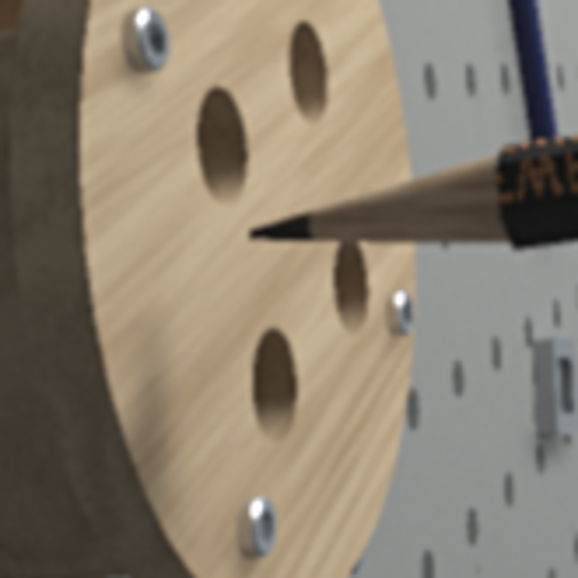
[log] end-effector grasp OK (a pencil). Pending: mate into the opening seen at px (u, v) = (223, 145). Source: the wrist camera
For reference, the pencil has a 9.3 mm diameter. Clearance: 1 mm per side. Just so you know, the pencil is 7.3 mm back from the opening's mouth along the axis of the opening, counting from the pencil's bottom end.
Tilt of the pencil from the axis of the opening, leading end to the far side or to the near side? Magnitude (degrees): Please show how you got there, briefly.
If it were straight, the pencil would be seen about 68° from end-on
It's seen about 71° from end-on
Its tail end leans 71 - 68 = 3° to the far side, so its leading end points to the near side
So: 3 deg to the near side
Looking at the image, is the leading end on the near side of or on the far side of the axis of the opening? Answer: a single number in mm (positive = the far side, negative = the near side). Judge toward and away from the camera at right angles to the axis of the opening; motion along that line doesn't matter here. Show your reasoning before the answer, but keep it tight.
Leading end at (249, 234), opening at (223, 145)
Gap along the axis ≈ 7.3 mm
Pushed straight in, it lands at (163, 242)
Its miss has a component of 67.1 px to the near side
Scale that way ≈ 4.93 px/mm
Offset = 67.1 / 4.93 = 13.6 mm
So: -13.6
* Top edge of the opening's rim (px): (218, 85)
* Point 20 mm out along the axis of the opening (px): (438, 126)
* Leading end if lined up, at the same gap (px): (301, 138)
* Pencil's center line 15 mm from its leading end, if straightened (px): (427, 219)
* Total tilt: 4 deg
